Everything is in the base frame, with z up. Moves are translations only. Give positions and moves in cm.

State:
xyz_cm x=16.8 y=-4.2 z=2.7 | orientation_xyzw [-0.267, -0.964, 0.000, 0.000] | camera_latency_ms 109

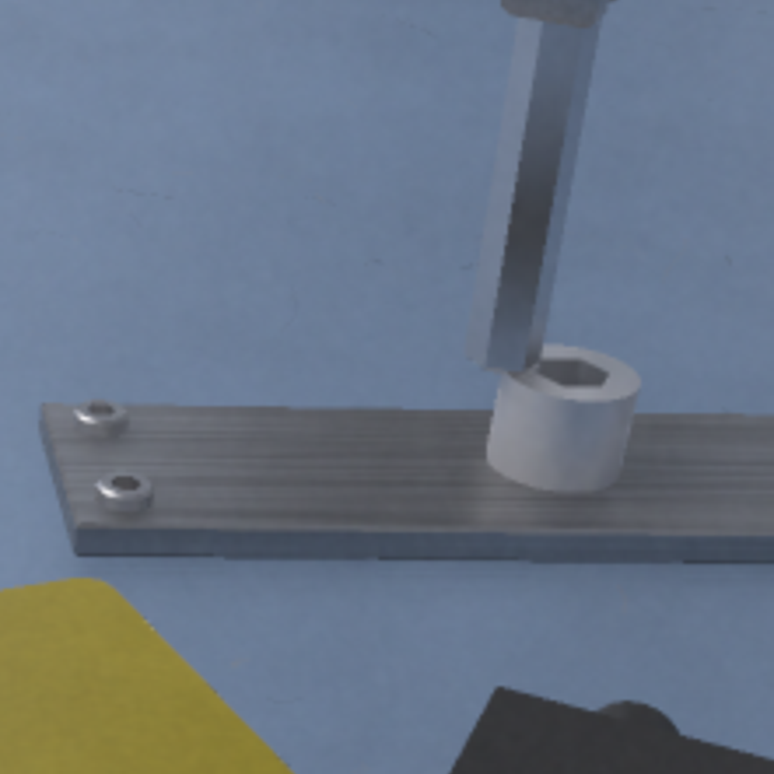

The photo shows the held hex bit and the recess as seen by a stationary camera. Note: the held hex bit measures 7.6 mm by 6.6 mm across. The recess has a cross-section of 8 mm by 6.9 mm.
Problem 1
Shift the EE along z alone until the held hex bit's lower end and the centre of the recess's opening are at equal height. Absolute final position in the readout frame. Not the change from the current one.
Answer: x=16.8 y=-4.2 z=2.7
